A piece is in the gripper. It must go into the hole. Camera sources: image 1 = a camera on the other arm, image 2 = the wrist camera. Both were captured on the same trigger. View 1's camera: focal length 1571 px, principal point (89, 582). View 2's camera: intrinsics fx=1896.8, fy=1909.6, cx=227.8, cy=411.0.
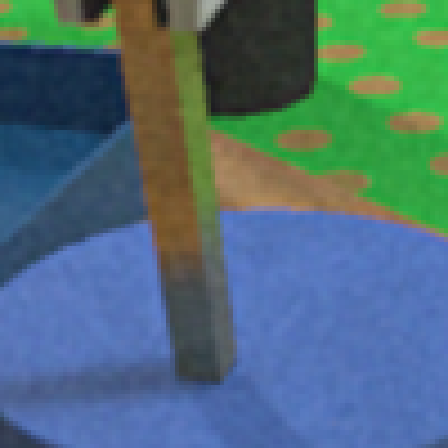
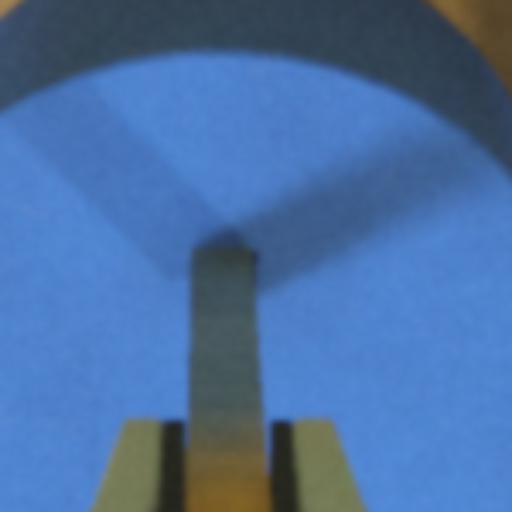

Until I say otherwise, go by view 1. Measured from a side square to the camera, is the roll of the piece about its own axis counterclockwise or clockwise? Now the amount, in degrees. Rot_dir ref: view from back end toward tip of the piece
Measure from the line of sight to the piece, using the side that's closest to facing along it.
Can't tell exactly from this view: probably between 55° clockwise and 11° clockwise. I'd look again from closer, or from another side.

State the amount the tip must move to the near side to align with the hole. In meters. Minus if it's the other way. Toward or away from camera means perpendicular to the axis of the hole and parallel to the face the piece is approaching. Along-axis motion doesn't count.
-0.001

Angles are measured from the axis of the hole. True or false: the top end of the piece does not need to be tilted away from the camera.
False

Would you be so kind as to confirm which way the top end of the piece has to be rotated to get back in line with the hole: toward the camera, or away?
Away

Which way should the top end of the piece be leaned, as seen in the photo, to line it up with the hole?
Right

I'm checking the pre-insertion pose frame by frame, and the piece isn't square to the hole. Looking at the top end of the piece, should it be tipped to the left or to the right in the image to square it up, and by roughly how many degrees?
To the right, about 5°
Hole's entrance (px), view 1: (206, 369)
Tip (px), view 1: (207, 367)
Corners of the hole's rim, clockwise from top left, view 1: (193, 353), (239, 361), (219, 385), (172, 377)
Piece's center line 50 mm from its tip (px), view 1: (167, 100)
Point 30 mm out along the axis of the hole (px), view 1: (199, 202)
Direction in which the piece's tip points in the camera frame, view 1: [0.17, 0.68, 0.71]
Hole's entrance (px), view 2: (225, 277)
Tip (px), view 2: (221, 275)
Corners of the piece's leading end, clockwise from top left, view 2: (190, 246), (252, 246), (251, 304), (191, 305)
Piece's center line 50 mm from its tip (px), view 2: (225, 432)
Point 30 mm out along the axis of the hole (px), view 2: (224, 404)
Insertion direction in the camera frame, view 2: [0.00, -0.57, 0.82]
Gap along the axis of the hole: 0.001 m
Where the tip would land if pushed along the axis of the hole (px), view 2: (221, 272)
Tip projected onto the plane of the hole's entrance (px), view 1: (207, 372)

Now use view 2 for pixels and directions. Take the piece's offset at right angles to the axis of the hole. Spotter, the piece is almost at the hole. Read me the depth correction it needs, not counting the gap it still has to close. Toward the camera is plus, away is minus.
-1 mm

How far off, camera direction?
1 mm too close to the camera.

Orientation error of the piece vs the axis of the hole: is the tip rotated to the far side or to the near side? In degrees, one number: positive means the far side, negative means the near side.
11

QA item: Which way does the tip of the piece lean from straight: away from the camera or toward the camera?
The tip leans 11° away from the camera.
